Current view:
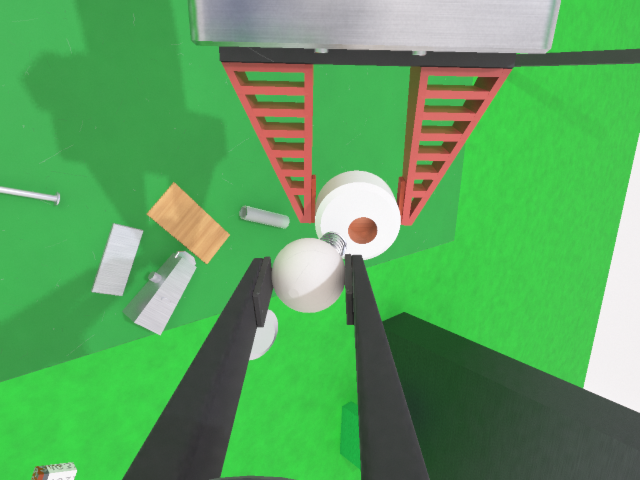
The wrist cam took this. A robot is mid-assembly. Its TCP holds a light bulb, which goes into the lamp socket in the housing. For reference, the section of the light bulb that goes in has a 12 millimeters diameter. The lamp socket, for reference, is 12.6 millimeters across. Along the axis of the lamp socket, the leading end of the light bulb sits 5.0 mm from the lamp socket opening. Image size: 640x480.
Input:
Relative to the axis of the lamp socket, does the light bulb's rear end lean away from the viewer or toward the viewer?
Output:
toward
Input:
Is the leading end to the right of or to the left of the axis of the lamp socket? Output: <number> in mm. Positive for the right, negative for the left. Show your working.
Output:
Leading end at [334, 244], lamp socket at [362, 230]
Gap along the axis ≈ 5.0 mm
Pushed straight in, it lands at [333, 238]
Its miss has a component of 29.6 px to the left
Scale that way ≈ 2.36 px/mm
Offset = 29.6 / 2.36 = 12.5 mm
=> -12.5
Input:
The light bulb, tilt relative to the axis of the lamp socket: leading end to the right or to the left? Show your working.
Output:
Leading end at [334, 244]
30 mm back along its center line: [306, 278]
If it were straight, that would be at [336, 280]
The difference has a component of 29.4 px to the left
At about 2.76 px/mm, that's 29.4 / 2.76 = 10.7 mm
Its rear end leans asin(10.7 / 30) = 21° that way, so its leading end points to the right
=> right
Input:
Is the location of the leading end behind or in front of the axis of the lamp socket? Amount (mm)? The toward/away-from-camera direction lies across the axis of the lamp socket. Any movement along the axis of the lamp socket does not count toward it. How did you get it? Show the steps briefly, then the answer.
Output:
Leading end at [334, 244], lamp socket at [362, 230]
Gap along the axis ≈ 5.0 mm
Pushed straight in, it lands at [333, 238]
Its miss has a component of 4.6 px away from the viewer
Scale that way ≈ 2.13 px/mm
Offset = 4.6 / 2.13 = 2.2 mm
=> behind, 2.2 mm
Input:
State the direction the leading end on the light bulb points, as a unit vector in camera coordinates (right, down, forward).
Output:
[0.36, -0.40, 0.84]
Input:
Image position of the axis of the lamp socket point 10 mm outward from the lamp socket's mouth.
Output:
[364, 241]
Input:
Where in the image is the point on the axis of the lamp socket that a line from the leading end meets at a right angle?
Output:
[363, 235]
